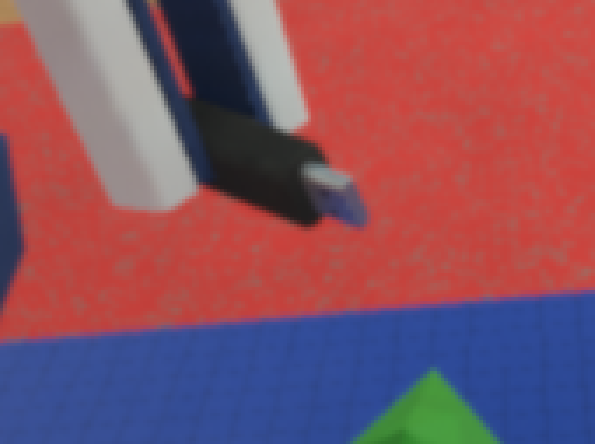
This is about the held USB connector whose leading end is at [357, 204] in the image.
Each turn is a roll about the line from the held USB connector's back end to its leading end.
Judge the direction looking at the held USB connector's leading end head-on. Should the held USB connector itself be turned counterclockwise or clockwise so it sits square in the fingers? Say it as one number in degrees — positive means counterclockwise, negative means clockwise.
-17
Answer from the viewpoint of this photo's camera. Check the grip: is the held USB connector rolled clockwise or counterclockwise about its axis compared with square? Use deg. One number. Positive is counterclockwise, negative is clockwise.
17
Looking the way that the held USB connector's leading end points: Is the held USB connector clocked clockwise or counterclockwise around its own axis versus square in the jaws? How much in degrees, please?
Clockwise, 17°
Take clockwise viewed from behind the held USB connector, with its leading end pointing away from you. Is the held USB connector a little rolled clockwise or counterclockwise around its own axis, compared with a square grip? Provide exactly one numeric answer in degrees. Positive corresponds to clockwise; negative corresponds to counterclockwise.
17
